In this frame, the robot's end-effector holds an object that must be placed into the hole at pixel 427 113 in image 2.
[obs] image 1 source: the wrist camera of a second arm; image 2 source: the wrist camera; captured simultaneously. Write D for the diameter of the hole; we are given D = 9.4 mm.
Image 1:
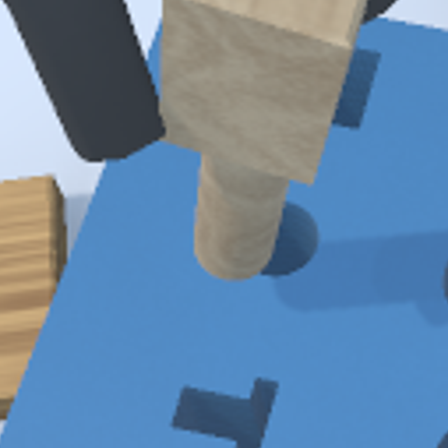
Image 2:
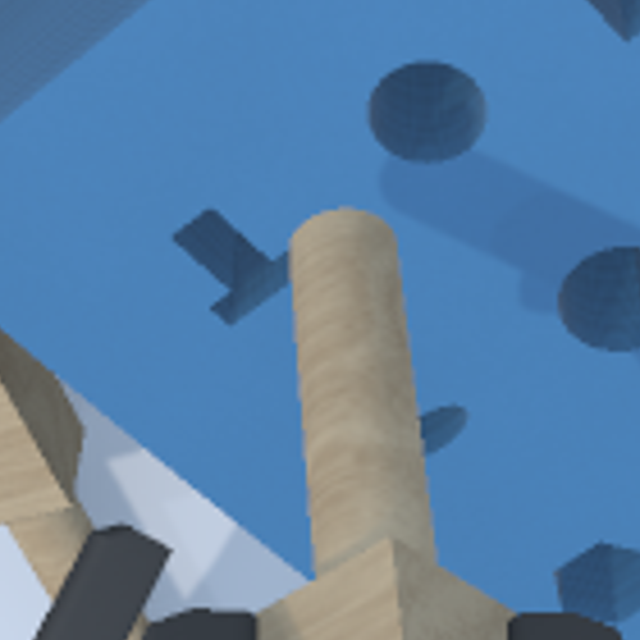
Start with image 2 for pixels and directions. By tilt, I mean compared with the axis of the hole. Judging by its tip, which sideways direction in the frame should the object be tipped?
Right

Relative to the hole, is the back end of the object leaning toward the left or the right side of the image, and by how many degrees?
Toward the right side, 5 degrees

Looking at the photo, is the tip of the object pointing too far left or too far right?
It's pointing too far left.

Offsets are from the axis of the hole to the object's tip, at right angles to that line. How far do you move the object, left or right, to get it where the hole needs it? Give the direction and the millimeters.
6.3 mm right

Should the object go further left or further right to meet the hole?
right

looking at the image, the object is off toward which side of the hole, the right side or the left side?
the left side

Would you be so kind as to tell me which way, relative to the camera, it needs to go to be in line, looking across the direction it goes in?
Toward the camera

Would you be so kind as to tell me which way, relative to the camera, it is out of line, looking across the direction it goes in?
Away from the camera

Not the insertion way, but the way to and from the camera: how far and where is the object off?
4.1 mm too far from the camera

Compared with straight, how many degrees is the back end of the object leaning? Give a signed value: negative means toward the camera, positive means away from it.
+10°
